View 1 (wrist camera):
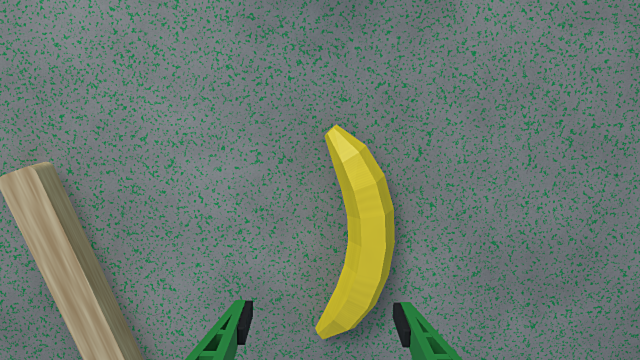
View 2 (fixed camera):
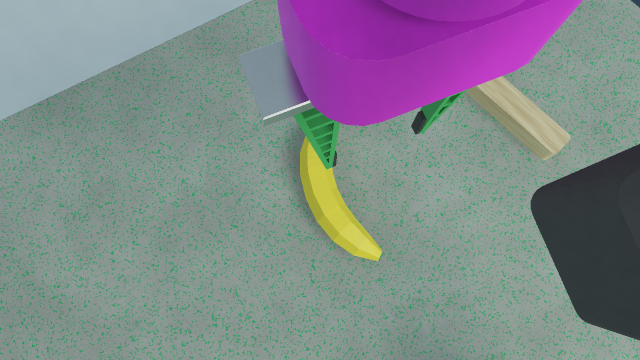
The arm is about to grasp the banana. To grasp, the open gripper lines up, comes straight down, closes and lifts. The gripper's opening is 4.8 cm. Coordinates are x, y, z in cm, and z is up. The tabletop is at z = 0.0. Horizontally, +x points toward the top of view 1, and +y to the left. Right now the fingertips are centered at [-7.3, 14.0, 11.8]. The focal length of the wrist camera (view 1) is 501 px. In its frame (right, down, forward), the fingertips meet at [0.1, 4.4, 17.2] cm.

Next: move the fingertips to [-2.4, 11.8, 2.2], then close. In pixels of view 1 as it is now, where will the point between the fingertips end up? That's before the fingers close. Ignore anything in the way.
[364, 140]

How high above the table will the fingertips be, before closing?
2.2 cm

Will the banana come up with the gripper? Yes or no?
No

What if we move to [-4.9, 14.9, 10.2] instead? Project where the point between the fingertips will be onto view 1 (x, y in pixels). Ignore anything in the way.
[297, 229]

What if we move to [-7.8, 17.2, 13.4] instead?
[224, 348]

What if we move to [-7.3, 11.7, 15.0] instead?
[406, 357]

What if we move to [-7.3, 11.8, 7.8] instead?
[373, 267]

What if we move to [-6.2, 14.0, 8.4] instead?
[321, 248]

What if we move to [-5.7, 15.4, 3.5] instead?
[293, 208]

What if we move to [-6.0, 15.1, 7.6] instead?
[295, 238]

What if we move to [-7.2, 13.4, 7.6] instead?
[336, 265]
